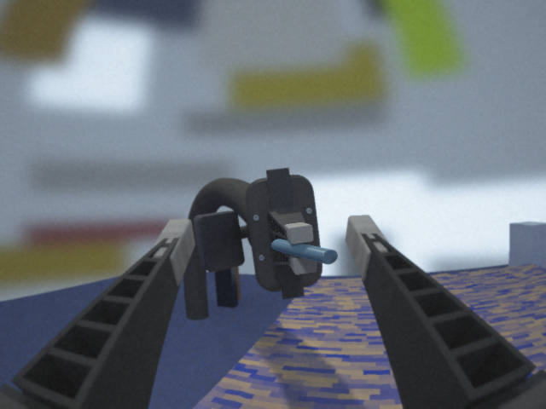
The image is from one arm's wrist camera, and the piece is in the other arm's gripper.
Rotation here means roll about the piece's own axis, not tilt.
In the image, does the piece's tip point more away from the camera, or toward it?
Toward
